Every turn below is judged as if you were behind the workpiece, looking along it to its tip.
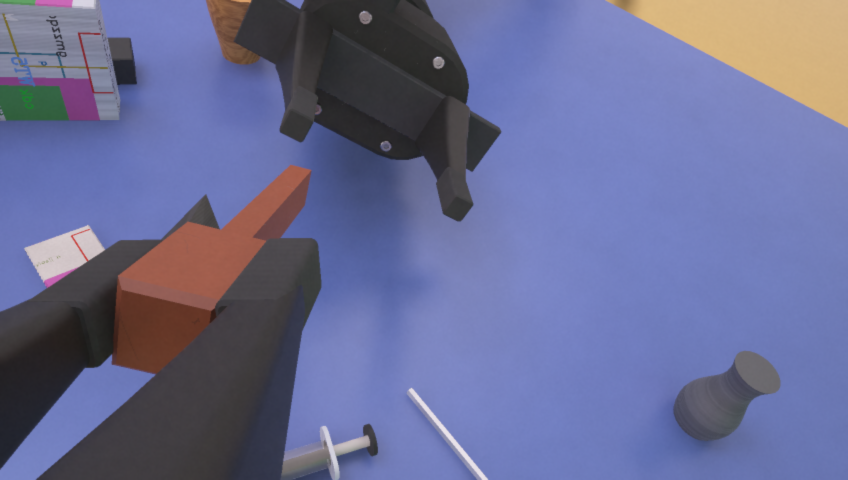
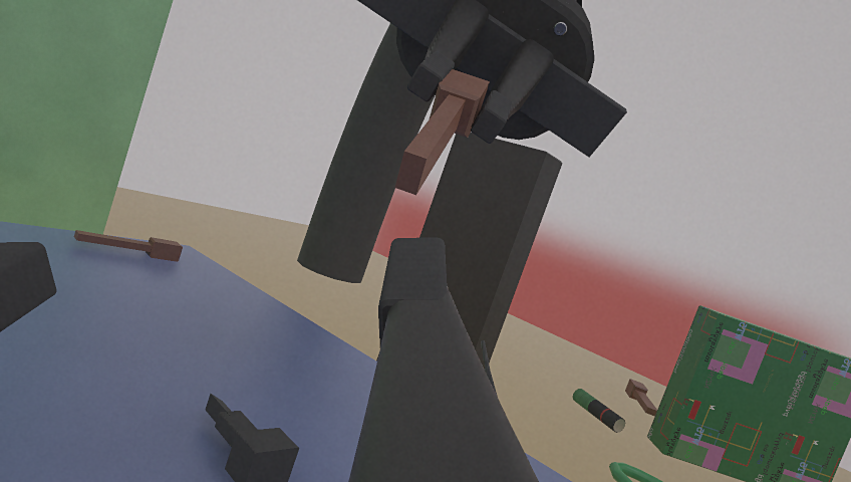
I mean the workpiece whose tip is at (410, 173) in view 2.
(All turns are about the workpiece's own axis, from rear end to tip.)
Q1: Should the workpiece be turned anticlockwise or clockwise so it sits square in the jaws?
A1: Anticlockwise
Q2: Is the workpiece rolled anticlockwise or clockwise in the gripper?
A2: Clockwise
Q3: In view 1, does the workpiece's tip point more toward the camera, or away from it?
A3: Away
